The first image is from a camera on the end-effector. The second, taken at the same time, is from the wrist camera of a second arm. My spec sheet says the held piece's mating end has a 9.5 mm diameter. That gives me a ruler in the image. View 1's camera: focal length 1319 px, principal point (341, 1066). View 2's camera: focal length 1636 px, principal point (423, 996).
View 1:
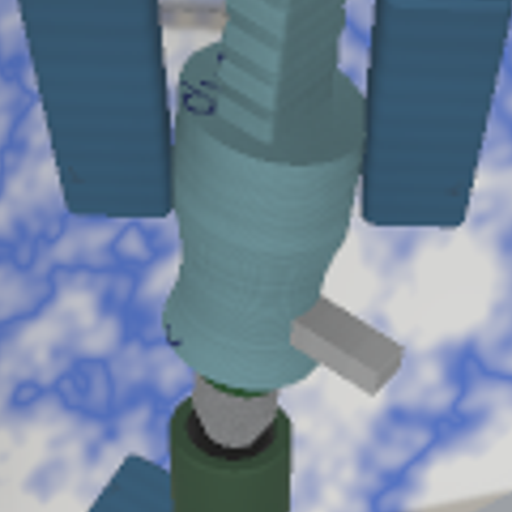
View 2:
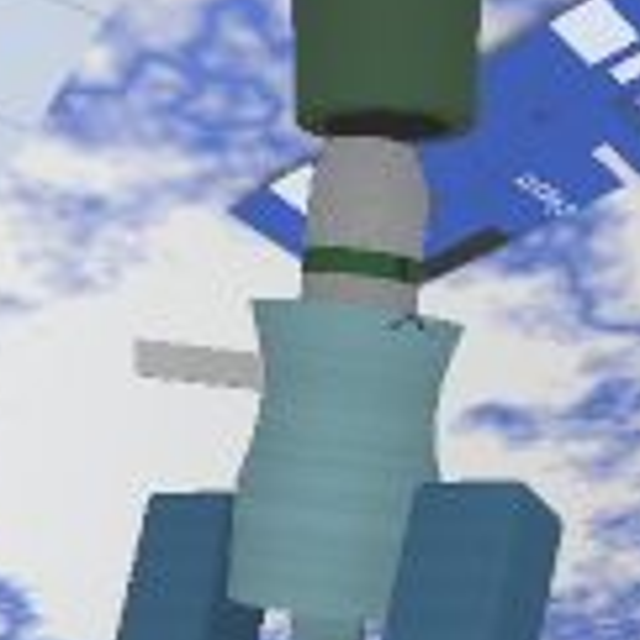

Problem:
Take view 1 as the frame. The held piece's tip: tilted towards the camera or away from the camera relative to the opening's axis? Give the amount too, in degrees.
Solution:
1° away

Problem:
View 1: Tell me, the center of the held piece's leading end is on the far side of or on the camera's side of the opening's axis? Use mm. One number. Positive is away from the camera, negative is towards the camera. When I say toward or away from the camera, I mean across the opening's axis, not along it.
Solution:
-1.7

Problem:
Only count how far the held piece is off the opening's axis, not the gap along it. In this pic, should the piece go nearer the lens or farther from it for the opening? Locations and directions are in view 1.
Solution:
Farther

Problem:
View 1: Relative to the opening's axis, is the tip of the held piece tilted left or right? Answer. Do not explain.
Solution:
Left

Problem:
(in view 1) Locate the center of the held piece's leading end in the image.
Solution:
(231, 426)

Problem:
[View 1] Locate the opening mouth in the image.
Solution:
(231, 427)

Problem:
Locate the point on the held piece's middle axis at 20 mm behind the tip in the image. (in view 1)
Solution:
(253, 265)

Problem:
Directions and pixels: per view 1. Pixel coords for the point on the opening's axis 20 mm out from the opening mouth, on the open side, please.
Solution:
(231, 263)

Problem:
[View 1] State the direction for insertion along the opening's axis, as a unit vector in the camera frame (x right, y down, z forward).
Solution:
[-0.08, 0.41, 0.91]

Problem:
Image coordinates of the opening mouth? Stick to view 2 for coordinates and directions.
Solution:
(386, 126)

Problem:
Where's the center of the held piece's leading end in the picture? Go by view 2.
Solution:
(373, 144)

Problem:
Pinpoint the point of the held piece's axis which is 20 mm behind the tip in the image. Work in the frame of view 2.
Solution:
(348, 411)

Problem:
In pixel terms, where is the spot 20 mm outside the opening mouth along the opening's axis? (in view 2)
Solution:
(385, 393)

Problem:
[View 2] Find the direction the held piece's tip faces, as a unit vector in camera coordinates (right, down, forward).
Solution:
[0.11, -0.94, -0.32]

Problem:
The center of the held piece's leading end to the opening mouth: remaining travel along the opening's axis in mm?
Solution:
1.5 mm

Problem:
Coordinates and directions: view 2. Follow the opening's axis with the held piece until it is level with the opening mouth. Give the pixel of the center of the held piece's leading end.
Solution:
(373, 122)

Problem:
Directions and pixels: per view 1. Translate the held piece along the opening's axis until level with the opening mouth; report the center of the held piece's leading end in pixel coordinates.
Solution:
(231, 438)

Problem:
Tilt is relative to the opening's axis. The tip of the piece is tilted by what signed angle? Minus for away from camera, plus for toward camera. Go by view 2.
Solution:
+2°

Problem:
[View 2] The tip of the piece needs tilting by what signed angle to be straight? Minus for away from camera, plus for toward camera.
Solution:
-2°

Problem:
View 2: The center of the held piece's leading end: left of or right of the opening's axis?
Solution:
Left

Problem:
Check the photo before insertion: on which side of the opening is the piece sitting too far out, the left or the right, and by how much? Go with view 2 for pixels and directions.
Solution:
The left, 1.0 mm
